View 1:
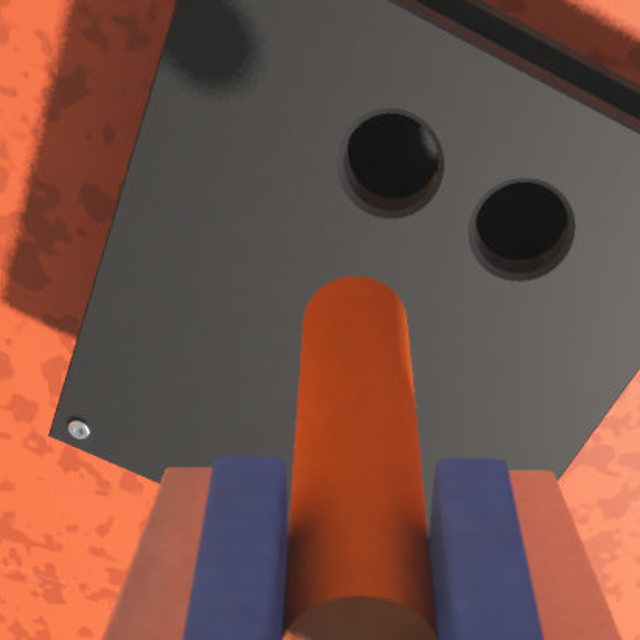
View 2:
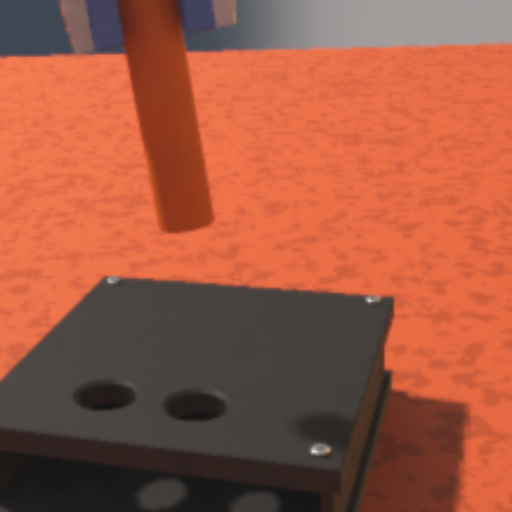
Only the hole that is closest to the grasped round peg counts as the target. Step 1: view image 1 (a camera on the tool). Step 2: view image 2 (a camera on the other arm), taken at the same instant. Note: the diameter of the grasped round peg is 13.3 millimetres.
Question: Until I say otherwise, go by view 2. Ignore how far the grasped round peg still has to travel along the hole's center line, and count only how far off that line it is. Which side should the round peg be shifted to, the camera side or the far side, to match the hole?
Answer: The camera side, 5.4 mm.

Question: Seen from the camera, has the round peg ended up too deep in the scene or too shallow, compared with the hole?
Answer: Too deep

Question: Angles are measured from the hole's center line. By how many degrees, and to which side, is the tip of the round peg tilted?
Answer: 7° to the right

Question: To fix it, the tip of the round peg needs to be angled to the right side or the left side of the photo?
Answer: It needs to be angled to the left side.
